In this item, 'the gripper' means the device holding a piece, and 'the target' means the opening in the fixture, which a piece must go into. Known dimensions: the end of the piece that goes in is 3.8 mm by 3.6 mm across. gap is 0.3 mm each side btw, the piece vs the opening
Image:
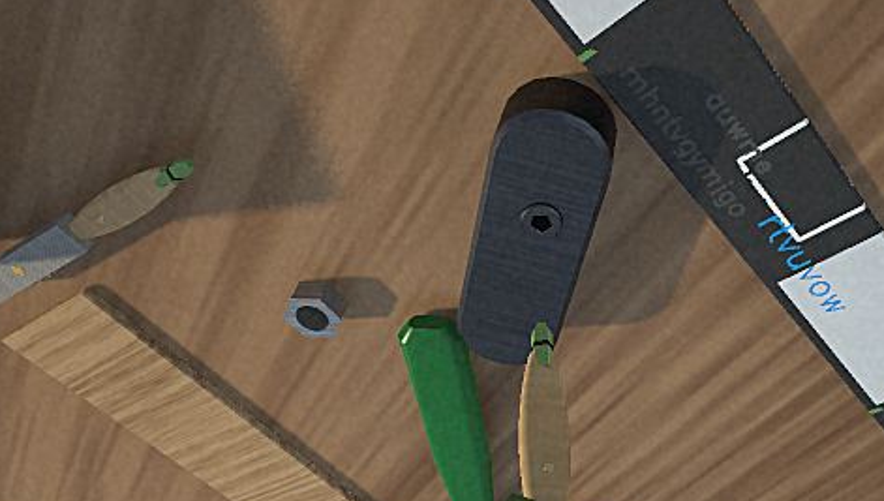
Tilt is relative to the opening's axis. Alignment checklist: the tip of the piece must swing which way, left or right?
right
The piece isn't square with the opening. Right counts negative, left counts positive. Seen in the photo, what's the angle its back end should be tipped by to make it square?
11°
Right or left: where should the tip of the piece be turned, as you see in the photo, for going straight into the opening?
right
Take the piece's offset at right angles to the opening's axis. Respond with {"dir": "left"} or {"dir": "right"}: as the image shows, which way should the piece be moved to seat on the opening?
{"dir": "left"}
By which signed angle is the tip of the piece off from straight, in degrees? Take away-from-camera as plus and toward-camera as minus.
-9°
